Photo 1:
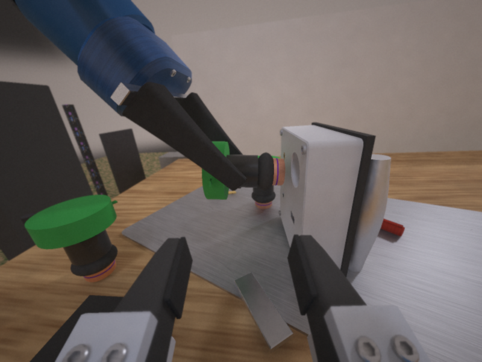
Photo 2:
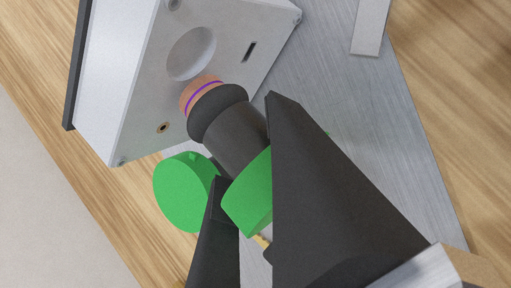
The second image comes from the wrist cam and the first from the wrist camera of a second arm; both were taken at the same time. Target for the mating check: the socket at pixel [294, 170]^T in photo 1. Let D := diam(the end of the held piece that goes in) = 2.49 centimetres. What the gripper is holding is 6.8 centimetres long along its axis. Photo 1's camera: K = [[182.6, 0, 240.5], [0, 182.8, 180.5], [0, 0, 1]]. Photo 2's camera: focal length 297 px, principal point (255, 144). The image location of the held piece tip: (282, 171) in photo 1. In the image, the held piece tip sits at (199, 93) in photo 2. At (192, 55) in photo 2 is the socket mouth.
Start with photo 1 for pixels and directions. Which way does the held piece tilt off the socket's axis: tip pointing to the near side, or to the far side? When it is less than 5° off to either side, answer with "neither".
neither
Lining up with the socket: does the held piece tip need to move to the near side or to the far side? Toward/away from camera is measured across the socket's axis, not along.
near side
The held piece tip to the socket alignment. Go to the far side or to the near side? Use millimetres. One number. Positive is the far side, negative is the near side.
-19.6
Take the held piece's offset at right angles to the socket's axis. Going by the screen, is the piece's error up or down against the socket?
The error is down on the screen.
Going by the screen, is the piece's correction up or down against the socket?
The correction is up on the screen.
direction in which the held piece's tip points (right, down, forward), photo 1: [1.00, 0.02, -0.04]
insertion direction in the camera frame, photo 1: [1.00, -0.05, -0.05]
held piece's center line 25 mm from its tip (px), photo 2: (230, 127)
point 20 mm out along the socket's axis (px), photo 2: (222, 82)
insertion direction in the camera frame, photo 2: [-0.70, -0.67, 0.25]
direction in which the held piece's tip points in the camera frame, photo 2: [-0.66, -0.70, 0.29]
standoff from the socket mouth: 6.4 mm
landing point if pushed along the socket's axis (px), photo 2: (190, 85)
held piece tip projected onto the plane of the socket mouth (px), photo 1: (289, 171)
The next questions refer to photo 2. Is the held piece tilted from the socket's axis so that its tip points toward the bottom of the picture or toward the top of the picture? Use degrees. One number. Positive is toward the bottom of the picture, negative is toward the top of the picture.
-3
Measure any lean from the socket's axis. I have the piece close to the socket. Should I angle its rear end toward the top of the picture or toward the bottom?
Top
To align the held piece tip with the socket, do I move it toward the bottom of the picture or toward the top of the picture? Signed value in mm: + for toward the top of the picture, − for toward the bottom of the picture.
11.1
